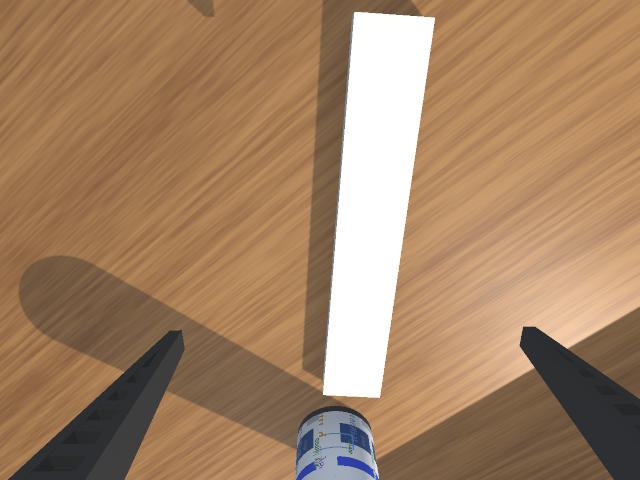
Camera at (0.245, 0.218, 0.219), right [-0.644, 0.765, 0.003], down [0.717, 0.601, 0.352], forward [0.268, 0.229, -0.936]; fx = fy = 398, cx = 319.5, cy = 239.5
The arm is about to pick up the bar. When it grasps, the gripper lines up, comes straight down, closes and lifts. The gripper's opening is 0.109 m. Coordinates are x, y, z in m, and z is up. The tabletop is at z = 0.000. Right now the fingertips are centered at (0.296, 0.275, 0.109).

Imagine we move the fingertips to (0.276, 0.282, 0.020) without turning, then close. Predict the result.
The fingers miss it, and close on air.
